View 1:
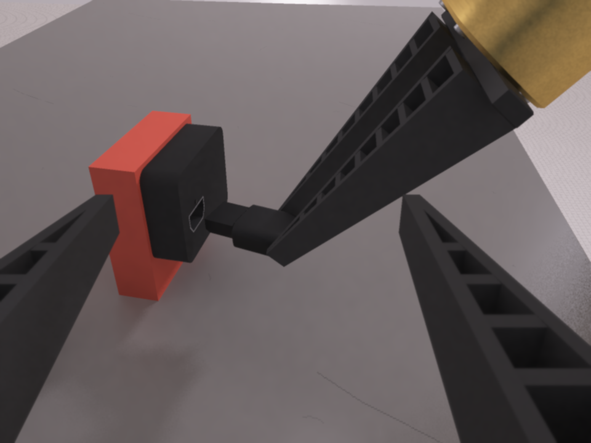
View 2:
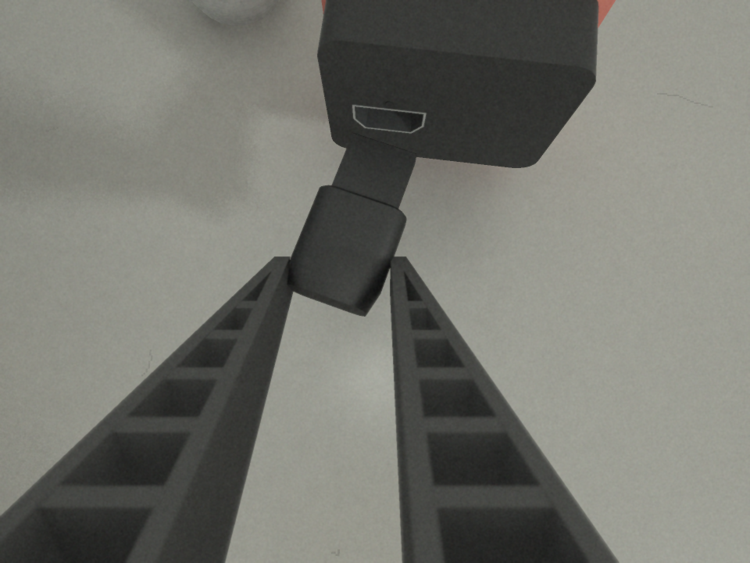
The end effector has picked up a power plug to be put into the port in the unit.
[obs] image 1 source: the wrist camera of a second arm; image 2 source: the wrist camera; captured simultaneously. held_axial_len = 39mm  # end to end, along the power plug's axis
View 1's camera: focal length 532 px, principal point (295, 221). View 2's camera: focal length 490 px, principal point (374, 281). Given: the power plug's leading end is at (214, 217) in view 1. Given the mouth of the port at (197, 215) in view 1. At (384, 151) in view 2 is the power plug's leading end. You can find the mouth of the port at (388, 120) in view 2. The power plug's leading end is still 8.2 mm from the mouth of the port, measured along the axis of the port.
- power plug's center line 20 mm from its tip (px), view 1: (254, 228)
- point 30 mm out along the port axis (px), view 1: (262, 223)
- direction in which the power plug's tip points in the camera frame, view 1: [-0.91, -0.22, 0.36]
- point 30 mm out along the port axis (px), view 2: (373, 238)
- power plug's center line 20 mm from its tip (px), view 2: (355, 225)
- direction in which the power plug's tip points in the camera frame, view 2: [0.34, -0.92, 0.21]
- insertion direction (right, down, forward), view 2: [0.12, -0.97, 0.20]
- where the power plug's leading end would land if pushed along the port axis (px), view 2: (388, 120)
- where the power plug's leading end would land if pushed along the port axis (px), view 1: (197, 215)
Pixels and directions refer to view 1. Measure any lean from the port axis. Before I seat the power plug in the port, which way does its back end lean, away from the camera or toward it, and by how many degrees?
Toward the camera, by 11.2 degrees.
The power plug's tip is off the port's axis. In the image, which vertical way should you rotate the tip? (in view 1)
Down
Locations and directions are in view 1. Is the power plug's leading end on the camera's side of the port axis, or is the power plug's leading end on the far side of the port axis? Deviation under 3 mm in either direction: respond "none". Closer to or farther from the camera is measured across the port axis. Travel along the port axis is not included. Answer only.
none
